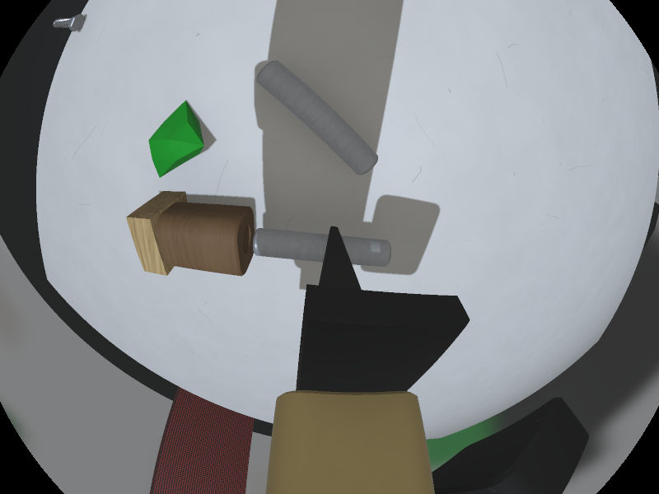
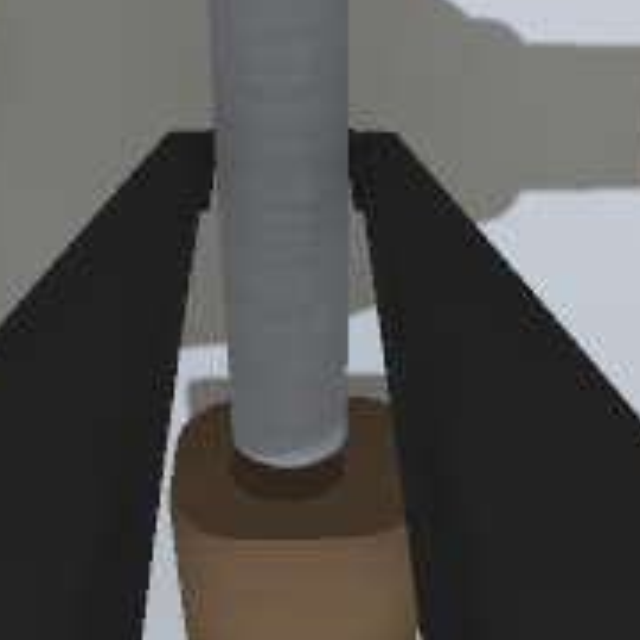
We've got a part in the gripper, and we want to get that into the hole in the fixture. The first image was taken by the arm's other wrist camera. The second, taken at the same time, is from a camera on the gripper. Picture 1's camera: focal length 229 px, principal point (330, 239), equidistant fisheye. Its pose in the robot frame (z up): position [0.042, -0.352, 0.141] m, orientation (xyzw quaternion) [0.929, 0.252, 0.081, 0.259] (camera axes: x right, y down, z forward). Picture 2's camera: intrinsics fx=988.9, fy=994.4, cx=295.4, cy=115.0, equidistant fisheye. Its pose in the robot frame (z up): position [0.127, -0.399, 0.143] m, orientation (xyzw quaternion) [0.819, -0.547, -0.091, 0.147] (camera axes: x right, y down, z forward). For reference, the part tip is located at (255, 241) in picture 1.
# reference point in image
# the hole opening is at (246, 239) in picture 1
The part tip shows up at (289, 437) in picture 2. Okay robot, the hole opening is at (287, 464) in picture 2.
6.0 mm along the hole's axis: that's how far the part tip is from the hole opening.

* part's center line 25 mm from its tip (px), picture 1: (295, 245)
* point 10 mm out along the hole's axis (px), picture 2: (285, 413)
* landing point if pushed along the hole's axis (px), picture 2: (290, 467)
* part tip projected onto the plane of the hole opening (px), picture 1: (246, 240)
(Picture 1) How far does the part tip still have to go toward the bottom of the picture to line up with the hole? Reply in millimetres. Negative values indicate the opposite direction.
-0.8
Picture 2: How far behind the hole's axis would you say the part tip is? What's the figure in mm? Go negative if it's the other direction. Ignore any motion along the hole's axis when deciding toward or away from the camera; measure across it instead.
-0.8
